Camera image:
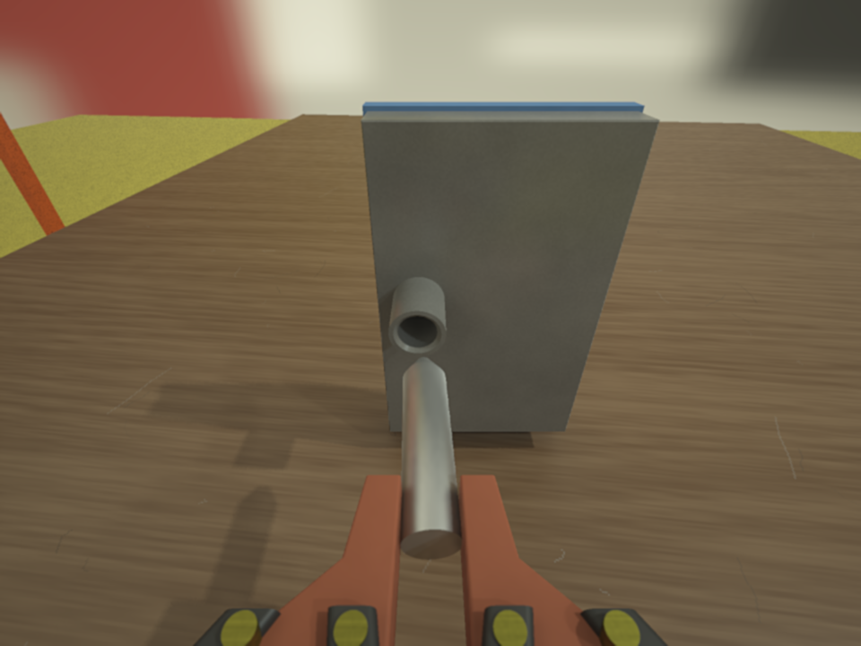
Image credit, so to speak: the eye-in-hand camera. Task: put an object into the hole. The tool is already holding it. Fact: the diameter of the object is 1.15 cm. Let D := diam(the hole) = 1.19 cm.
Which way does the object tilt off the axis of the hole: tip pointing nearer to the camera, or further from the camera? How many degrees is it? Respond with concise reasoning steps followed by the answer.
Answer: If it were straight, the object would be seen about 42° from end-on
It's seen about 42° from end-on
Its back end leans 42 - 42 = 0°
Final answer: 0 degrees
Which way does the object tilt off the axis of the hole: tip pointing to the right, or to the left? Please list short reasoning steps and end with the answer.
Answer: Tip at [423, 362]
30 mm back along its center line: [427, 452]
If it were straight, that would be at [421, 452]
The difference has a component of 6.0 px to the right
At about 4.5 px/mm, that's 6.0 / 4.5 = 1.3 mm
Its back end leans asin(1.3 / 30) = 2° that way, so its tip points to the left
Final answer: left
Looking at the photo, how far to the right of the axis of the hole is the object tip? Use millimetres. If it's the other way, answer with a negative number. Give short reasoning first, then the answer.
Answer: Tip at [423, 362], hole at [417, 334]
Gap along the axis ≈ 8.3 mm
Pushed straight in, it lands at [423, 343]
Its miss has a component of 6.8 px to the right
Scale that way ≈ 3.38 px/mm
Offset = 6.8 / 3.38 = 2.0 mm
Final answer: 2.0
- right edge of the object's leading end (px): [429, 362]
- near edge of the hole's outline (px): [417, 318]
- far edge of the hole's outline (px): [417, 350]
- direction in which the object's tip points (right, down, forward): [-0.04, -0.59, 0.81]
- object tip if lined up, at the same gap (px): [416, 353]
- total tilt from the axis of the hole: 3 degrees
